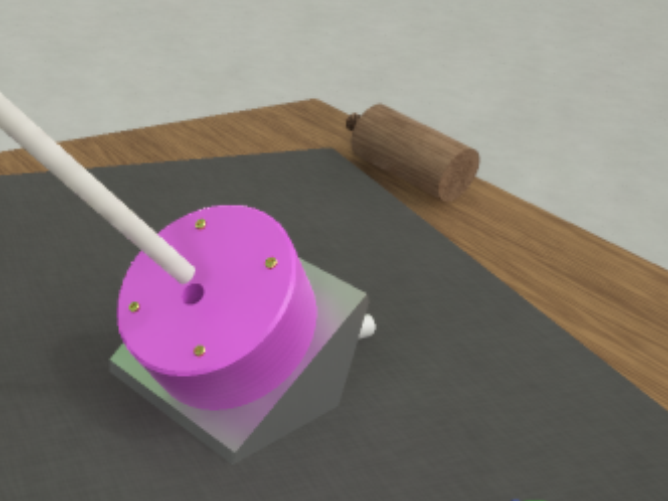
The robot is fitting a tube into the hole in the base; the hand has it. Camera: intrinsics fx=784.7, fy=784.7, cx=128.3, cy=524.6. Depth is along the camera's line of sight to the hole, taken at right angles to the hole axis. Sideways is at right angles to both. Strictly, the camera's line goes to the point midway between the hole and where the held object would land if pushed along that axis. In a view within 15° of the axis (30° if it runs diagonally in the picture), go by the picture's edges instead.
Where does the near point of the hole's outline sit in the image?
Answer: (198, 302)
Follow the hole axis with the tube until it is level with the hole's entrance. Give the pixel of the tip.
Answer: (198, 292)
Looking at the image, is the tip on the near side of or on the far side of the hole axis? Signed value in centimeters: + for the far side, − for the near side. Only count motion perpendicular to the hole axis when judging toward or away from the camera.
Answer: -0.1
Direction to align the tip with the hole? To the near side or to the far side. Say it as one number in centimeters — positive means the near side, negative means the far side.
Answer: -0.1
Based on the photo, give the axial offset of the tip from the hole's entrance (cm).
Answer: 1.1
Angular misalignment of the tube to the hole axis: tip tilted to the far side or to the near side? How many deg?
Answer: 15.0 degrees to the near side
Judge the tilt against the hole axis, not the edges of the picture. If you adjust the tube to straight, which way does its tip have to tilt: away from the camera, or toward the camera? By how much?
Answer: Away from the camera, 15.0 degrees
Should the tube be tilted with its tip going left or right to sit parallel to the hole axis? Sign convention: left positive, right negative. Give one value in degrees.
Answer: 11.5
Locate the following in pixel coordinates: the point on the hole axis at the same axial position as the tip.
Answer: (180, 276)
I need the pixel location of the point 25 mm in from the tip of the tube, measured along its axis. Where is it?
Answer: (135, 229)
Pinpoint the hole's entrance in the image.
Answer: (192, 294)
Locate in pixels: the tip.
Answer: (186, 275)
